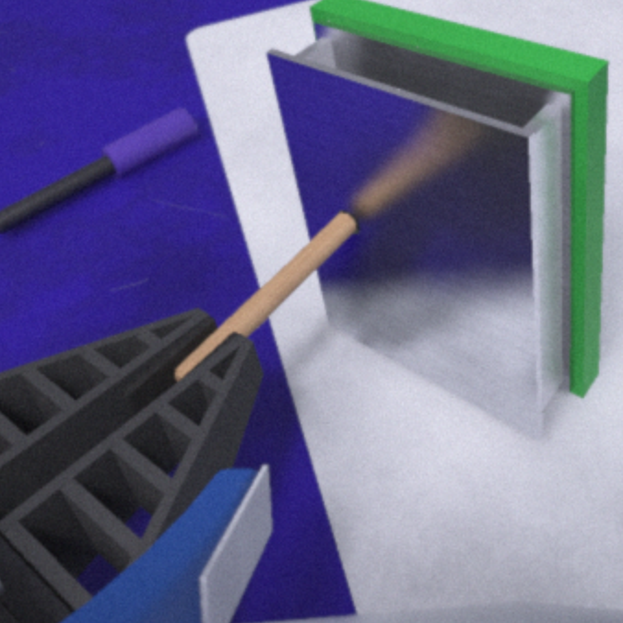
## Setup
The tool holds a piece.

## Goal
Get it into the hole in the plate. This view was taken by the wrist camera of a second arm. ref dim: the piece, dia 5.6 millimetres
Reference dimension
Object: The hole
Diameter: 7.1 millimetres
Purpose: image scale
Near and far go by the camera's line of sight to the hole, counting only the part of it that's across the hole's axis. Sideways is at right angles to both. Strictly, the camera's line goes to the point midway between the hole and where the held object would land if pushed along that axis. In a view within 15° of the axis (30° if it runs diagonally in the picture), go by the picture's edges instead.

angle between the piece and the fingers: 2°
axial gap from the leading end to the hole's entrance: 1 mm
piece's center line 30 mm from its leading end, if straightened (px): (258,301)
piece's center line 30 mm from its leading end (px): (261,305)
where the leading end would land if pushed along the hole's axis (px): (352,217)
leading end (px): (349,220)
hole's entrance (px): (348,222)
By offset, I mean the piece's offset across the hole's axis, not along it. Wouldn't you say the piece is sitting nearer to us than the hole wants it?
Yes
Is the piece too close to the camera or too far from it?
Too close
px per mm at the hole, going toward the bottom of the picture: 4.1
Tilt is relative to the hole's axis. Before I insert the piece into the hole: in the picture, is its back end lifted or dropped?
Dropped
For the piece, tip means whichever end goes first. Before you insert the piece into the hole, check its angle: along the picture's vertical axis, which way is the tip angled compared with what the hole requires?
Up
